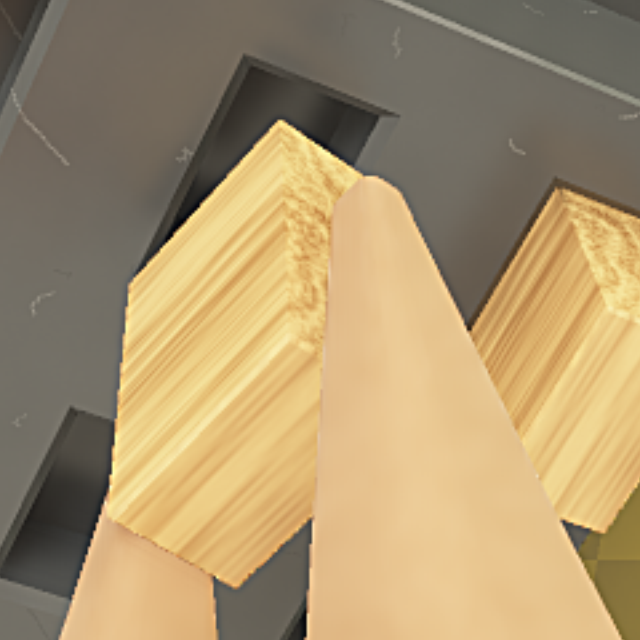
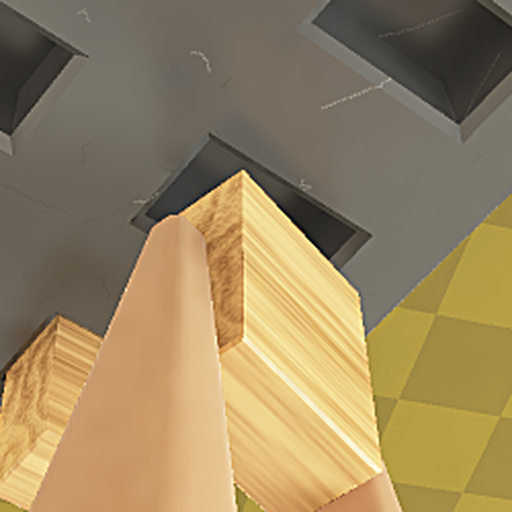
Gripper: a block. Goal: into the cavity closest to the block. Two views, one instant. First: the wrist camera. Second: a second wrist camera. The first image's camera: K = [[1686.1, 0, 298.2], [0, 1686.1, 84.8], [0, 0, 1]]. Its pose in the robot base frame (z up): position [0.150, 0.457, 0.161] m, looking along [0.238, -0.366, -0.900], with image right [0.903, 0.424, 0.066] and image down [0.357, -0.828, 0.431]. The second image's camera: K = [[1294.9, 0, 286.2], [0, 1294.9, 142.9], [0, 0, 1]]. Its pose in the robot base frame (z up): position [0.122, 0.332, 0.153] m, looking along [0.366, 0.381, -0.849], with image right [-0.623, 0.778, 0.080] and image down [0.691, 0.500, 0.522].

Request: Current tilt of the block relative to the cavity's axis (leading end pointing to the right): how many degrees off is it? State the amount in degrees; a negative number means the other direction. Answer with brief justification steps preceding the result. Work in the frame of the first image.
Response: Leading end at (257, 236)
20 mm back along its center line: (259, 385)
If it were straight, that would be at (268, 372)
The difference has a component of 10.0 px to the left
At about 13.24 px/mm, that's 10.0 / 13.24 = 0.8 mm
Its rear end leans asin(0.8 / 20) = 2° that way, so its leading end points to the right
So: 2
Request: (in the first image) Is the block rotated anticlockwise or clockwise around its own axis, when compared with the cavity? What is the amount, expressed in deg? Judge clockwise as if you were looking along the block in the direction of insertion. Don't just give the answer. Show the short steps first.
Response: Across its leading end, its midline runs from (202, 201) to (310, 270)
Matched to the cavity, that would run from (194, 213) to (318, 259)
So it's rolled about 14° clockwise
So: 14° clockwise
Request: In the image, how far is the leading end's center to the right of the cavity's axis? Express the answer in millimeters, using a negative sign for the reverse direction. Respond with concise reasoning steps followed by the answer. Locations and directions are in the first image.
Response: Leading end at (257, 236), cavity at (265, 197)
Gap along the axis ≈ 7.2 mm
Pushed straight in, it lands at (253, 195)
Its miss has a component of 11.4 px to the left
Scale that way ≈ 11.12 px/mm
Offset = 11.4 / 11.12 = 1.0 mm
So: -1.0
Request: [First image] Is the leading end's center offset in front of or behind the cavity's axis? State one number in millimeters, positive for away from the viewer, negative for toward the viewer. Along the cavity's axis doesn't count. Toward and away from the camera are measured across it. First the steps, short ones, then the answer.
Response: The first image: leading end at (257, 236), cavity at (265, 197)
The second image: leading end at (260, 259), cavity at (252, 229)
Let g be the gap along the axis, d the offset away from the first image's camera, and s the offset to the right in the first image
s ≈ -1.0 mm
In the first image it looks 3.2 mm out along the axis: 0.49 g + 0.87 d + 0.01 s = 3.2
In the second image it looks 3.4 mm out along the axis: 0.58 g - 0.19 d + 0.79 s = 3.4
Solving: g = 7.1 mm, d = -0.3 mm
So: -0.3
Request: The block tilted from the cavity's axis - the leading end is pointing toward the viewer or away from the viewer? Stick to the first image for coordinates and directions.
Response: Toward
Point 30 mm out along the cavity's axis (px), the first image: (284, 396)
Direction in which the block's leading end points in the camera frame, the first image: [-0.03, -0.48, 0.87]
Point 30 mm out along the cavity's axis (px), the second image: (270, 407)
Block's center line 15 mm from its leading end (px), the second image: (262, 342)
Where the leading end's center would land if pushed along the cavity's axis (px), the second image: (256, 222)
